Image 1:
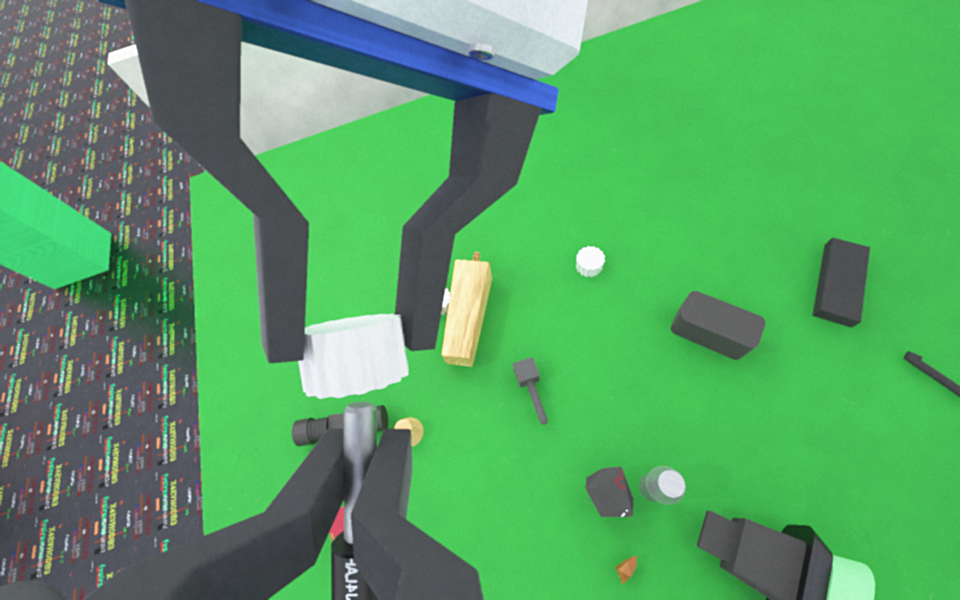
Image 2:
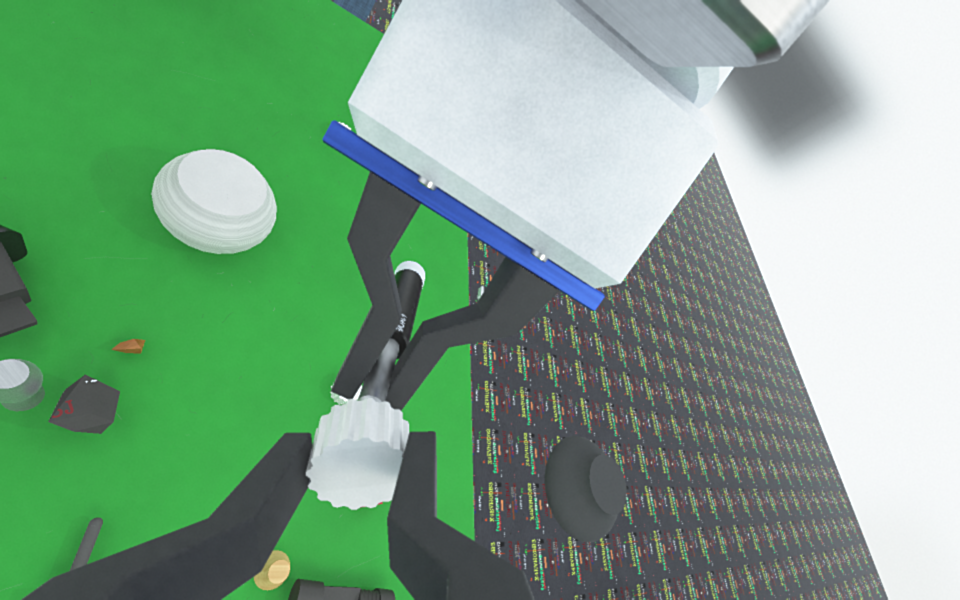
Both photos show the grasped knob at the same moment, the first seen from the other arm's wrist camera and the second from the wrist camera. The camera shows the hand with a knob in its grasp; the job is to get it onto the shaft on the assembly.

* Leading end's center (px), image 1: (358, 380)
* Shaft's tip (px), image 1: (360, 404)
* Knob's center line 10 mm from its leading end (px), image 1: (351, 339)
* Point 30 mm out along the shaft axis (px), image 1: (359, 273)
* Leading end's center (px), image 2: (363, 433)
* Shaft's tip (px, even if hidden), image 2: (369, 408)
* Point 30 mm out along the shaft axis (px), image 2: (338, 506)
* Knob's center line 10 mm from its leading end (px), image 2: (360, 462)
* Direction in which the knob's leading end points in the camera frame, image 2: [-0.17, -0.45, 0.88]
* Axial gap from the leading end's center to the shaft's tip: 5 mm
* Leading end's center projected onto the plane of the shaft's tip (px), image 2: (367, 420)
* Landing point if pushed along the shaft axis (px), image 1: (358, 400)
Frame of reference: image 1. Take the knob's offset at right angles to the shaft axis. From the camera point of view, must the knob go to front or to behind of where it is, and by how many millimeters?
To front, 4 mm
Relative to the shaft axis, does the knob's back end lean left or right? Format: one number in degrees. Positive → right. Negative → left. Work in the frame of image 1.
-8
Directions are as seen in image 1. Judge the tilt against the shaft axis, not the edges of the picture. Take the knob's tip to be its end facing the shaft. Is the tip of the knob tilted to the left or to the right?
The tip is tilted to the right.
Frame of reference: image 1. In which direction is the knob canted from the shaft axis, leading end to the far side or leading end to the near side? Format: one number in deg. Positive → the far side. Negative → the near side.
3
